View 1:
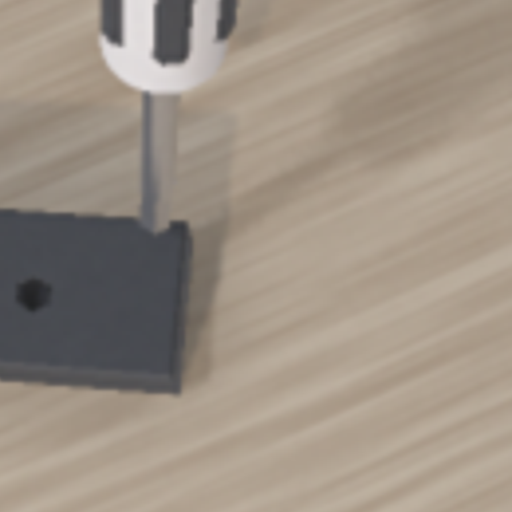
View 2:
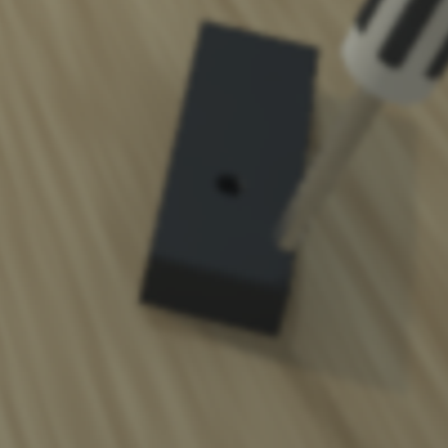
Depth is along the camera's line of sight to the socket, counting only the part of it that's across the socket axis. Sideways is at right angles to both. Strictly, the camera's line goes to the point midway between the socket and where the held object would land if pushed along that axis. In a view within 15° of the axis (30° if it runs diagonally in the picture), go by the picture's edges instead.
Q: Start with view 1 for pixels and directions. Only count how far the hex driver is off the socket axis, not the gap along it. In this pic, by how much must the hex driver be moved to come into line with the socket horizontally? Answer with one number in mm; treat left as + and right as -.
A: +22 mm
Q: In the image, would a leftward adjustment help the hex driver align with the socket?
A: Yes
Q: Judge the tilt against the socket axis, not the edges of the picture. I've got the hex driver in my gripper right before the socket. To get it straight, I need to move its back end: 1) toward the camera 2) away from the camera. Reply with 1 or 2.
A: 1
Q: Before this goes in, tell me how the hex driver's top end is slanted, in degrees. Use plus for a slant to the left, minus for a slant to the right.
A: -11°
